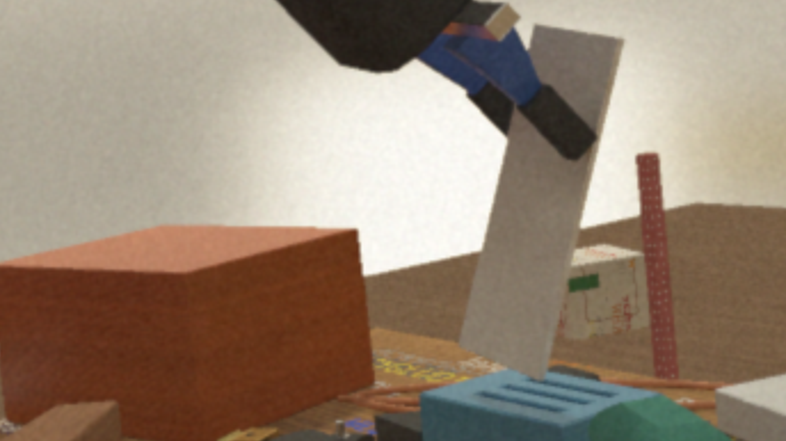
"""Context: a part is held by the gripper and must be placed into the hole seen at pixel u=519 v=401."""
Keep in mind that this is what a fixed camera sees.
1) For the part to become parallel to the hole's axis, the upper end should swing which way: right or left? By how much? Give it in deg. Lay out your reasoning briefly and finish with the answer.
Tip at x=499, y=363
50 mm back along its center line: x=539, y=195
If it were straight, that would be at x=482, y=192
The difference has a component of 56.3 px right
At about 3.48 px/mm, that's 56.3 / 3.48 = 16.2 mm
Its upper end leans asin(16.2 / 50) = 19° that way, so its tip points left
Answer: 19° left
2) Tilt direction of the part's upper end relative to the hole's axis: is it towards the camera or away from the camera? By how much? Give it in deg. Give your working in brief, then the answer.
If it were straight, the part would be seen about 77° from end-on
It's seen about 81° from end-on
Its upper end leans 81 - 77 = 4° away from the camera, so its tip points towards the camera
Answer: 4° away
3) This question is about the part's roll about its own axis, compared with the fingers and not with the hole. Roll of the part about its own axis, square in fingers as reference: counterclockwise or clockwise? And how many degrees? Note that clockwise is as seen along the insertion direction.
16° counterclockwise
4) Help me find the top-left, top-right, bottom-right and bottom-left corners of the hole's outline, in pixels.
x=474, y=393, x=482, y=391, x=567, y=409, x=558, y=412
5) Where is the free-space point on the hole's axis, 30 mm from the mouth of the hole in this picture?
x=509, y=297
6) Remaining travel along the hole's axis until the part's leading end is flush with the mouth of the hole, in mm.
9.5 mm
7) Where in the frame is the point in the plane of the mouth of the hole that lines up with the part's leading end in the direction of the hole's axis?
x=502, y=395
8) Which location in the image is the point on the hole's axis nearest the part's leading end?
x=516, y=368
